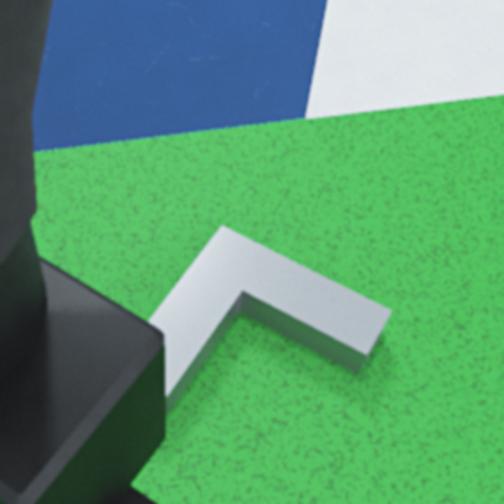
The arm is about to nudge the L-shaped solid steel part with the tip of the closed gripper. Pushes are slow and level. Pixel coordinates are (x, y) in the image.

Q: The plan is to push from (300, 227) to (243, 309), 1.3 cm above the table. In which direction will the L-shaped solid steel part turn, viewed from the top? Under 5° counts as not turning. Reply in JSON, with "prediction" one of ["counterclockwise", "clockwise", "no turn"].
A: {"prediction": "no turn"}
